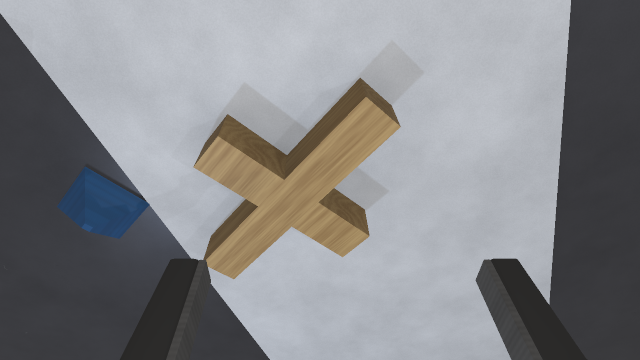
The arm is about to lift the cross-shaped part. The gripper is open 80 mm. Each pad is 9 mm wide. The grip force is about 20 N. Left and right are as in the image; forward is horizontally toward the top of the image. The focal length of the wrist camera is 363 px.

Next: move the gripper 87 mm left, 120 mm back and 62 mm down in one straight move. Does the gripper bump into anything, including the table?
No

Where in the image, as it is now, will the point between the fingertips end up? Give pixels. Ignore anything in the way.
[190, 322]

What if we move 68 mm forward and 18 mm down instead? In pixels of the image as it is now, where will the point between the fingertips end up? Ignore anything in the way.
[351, 9]

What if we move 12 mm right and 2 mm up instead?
[388, 274]
